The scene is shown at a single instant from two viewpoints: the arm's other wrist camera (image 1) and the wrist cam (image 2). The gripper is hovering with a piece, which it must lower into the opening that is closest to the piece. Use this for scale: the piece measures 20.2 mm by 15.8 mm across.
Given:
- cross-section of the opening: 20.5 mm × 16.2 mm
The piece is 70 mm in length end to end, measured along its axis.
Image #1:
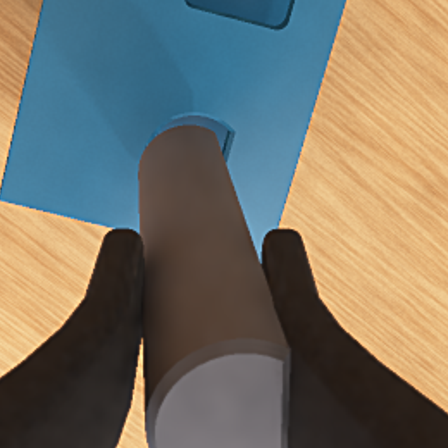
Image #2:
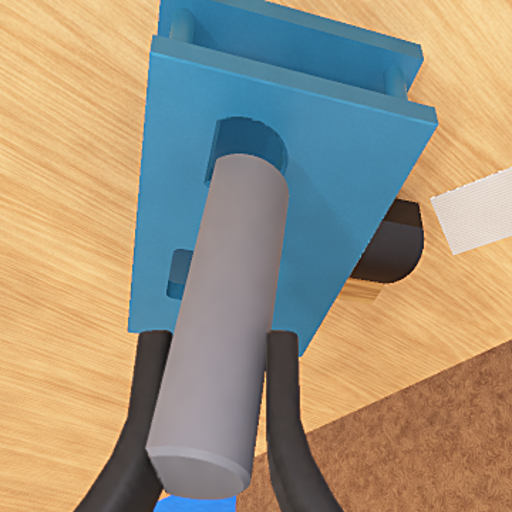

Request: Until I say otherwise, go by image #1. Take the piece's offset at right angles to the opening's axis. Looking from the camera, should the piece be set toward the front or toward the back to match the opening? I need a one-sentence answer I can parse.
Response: It should be set toward the back.
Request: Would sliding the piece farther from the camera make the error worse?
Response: No
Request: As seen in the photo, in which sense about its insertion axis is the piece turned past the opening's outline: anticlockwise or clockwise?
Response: anticlockwise
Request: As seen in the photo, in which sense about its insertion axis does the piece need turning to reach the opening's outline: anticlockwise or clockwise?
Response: clockwise
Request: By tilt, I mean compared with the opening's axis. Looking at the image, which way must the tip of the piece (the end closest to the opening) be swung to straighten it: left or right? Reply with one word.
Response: right
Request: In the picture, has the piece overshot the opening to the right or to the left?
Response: It has overshot to the left.
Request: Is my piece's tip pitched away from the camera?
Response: No.
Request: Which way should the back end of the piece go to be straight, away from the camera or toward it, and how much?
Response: Toward the camera, 2 degrees.
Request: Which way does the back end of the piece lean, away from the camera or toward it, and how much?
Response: Away from the camera, 2 degrees.
